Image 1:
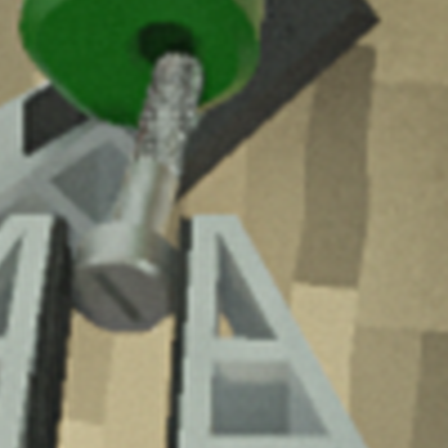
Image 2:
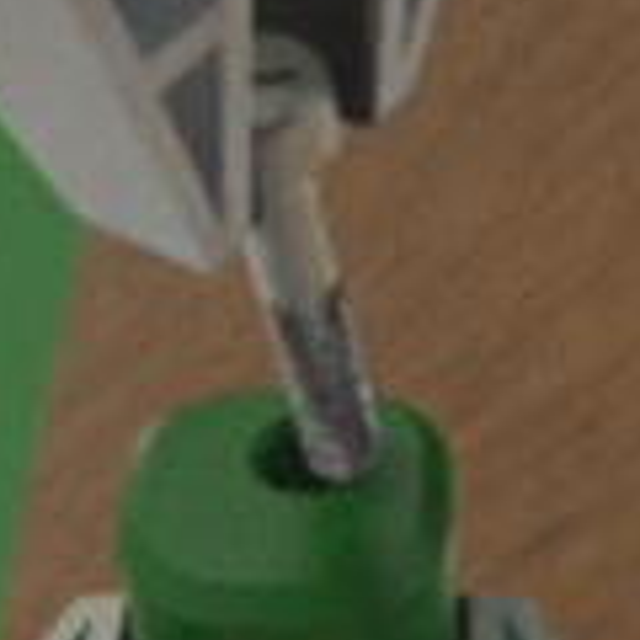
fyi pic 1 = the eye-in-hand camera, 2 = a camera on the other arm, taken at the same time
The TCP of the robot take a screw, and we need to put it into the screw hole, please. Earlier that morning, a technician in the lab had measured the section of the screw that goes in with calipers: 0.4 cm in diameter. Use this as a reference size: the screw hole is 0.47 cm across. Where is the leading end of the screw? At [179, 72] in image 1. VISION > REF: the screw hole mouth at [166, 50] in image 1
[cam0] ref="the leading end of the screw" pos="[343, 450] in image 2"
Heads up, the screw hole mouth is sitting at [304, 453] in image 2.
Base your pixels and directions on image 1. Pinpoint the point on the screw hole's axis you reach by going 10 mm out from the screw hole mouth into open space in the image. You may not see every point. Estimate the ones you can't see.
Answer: [159, 136]
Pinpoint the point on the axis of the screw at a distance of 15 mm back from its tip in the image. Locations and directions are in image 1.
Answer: [147, 195]
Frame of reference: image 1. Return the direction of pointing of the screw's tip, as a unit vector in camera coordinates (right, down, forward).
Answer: [0.12, -0.71, 0.70]
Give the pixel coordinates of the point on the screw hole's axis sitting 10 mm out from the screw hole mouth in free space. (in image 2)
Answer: [290, 317]
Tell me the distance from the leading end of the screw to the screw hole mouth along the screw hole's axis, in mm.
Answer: 0.4 mm
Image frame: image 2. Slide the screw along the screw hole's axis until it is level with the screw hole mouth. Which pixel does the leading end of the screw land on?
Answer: [344, 455]
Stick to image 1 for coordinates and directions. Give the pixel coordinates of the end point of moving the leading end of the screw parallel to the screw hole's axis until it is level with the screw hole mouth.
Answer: [180, 69]
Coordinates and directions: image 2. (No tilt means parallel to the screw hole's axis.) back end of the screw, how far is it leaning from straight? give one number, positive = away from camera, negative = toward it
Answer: -2°
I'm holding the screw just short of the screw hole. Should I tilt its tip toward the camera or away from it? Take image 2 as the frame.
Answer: Toward the camera.
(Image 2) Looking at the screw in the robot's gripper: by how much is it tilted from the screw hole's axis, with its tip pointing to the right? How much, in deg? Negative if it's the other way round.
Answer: 7
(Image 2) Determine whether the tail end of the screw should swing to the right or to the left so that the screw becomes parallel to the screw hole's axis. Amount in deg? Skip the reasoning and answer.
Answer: Right, 7 degrees
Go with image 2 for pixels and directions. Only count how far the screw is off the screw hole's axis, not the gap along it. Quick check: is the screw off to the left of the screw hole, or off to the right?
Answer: It's off to the right.
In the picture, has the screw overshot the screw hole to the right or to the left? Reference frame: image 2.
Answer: It has overshot to the right.
